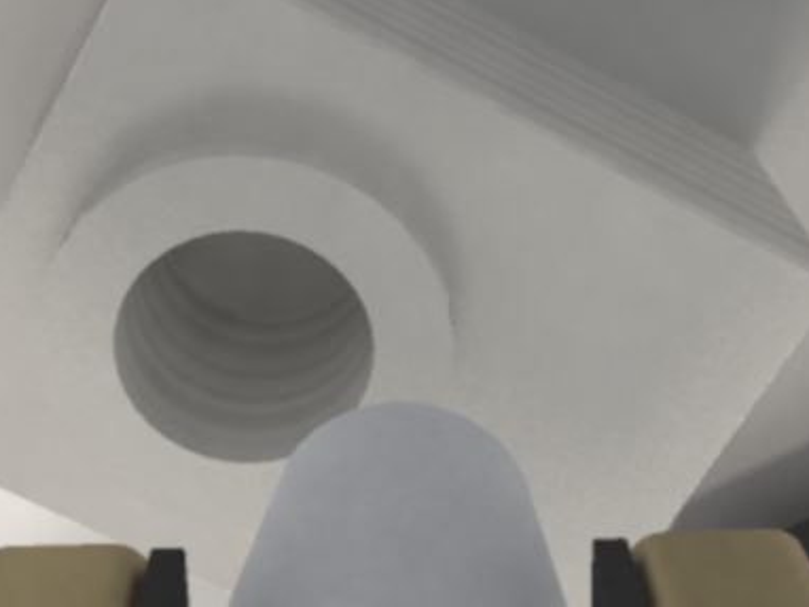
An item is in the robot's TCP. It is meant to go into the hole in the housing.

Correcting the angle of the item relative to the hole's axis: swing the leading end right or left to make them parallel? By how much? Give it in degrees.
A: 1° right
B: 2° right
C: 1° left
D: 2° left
D

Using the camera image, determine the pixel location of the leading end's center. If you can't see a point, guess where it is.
[403, 516]

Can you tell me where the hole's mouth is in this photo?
[243, 349]

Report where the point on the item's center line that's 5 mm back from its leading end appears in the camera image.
[401, 570]

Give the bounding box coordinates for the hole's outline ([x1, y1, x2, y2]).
[113, 231, 373, 462]

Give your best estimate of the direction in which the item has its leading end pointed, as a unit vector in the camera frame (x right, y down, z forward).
[0.05, -0.26, 0.96]

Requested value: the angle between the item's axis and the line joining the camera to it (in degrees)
37°

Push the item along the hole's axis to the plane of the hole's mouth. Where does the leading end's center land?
[399, 356]

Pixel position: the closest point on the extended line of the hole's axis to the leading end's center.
[213, 508]

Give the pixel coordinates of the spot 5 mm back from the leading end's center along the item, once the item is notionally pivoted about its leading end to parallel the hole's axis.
[404, 570]
